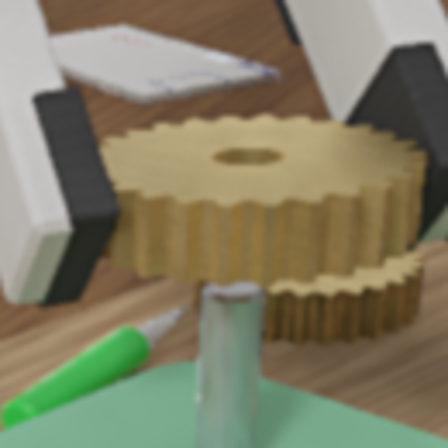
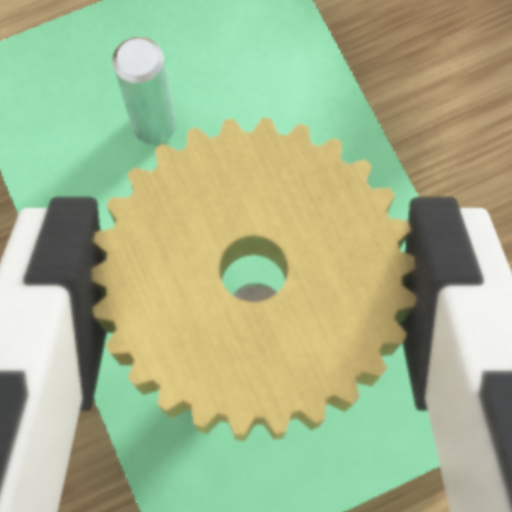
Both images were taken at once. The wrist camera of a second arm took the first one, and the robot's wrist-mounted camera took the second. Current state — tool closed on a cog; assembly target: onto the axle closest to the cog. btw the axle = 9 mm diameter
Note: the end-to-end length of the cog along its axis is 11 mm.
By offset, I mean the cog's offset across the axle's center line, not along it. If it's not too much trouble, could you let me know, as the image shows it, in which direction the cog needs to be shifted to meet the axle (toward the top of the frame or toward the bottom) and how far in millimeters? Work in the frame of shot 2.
Toward the bottom of the frame, 1.5 mm

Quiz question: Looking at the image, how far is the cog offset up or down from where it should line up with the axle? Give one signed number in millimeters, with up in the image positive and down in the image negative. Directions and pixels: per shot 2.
+1.5 mm
